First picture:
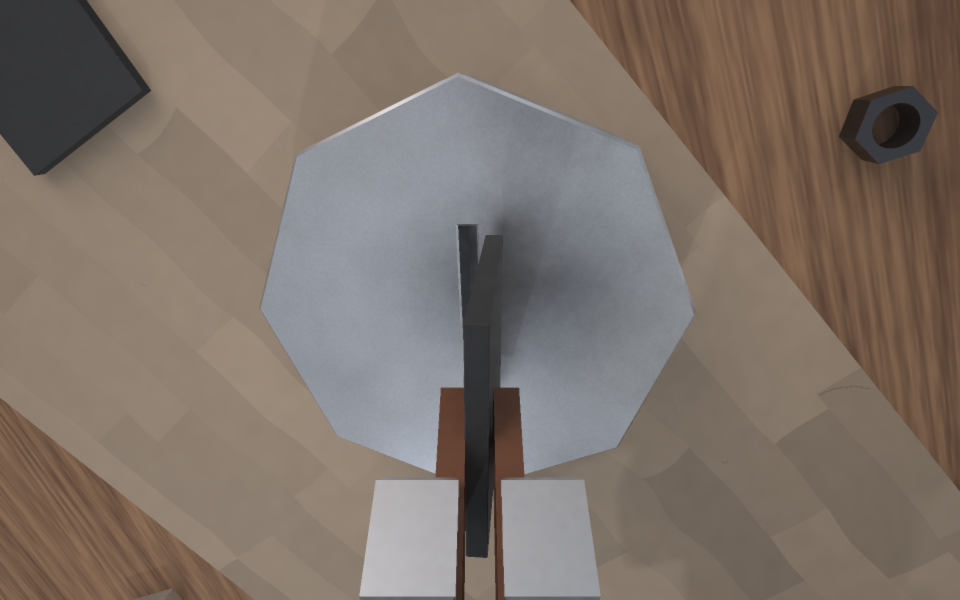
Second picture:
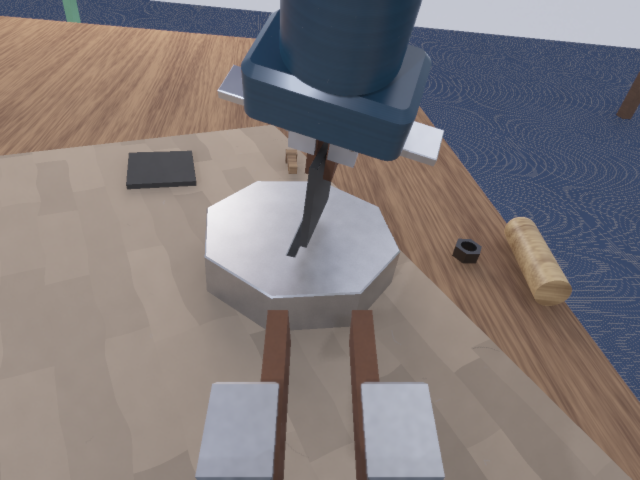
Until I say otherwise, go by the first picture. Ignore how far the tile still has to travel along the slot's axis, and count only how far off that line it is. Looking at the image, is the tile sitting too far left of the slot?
No
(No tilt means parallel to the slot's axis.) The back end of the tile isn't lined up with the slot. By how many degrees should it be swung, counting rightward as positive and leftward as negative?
-2°
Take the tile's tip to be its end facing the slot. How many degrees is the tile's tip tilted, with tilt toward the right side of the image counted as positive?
-2°
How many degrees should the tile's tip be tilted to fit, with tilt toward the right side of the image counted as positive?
2°
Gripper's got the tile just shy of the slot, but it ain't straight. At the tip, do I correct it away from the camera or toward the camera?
Away
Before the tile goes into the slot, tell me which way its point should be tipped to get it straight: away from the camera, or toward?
Away
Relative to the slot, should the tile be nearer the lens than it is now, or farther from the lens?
Farther
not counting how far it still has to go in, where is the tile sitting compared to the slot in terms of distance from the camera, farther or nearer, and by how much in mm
nearer, 2.5 mm
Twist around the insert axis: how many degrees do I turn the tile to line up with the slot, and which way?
2°, counterclockwise
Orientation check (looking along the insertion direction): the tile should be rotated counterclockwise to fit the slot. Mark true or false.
True
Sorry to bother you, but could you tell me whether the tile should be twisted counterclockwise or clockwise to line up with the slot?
Counterclockwise
